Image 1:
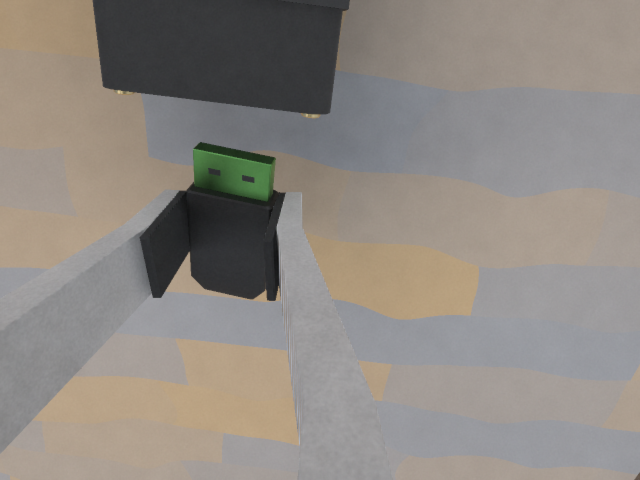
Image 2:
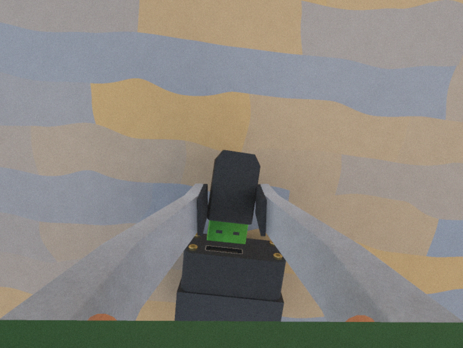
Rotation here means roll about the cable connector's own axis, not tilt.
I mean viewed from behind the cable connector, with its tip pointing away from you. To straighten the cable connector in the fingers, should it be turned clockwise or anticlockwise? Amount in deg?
Clockwise, 8°
